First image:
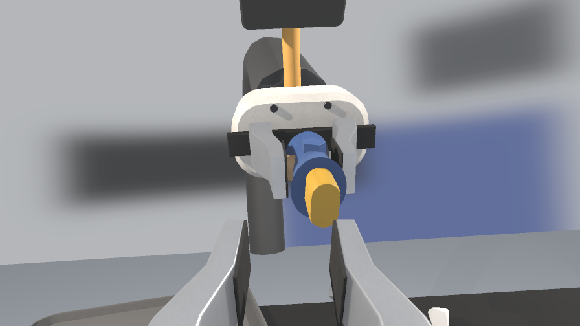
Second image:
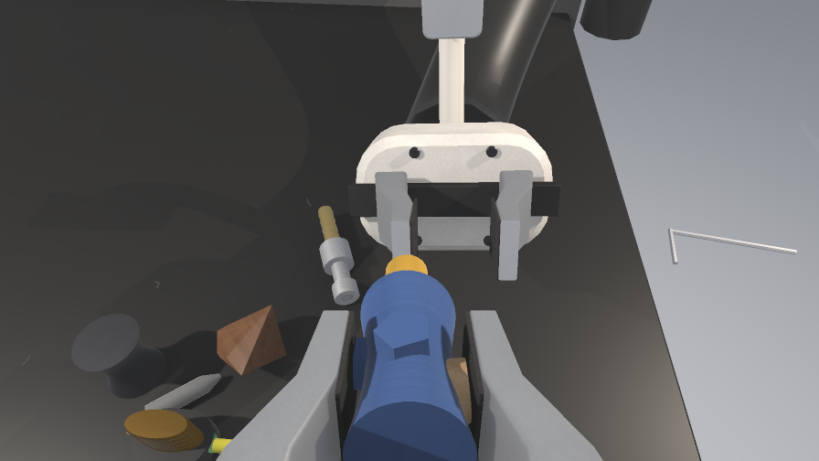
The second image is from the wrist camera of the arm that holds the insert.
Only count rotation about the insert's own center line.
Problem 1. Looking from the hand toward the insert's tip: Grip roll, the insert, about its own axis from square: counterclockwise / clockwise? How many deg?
5° counterclockwise

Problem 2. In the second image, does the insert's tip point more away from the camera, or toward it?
Away

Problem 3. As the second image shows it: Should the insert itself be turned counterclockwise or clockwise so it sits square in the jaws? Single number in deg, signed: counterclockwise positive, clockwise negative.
-5

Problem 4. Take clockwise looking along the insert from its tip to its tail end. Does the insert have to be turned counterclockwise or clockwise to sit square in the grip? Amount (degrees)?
5° counterclockwise

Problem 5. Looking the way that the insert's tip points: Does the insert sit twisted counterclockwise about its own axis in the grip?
Yes
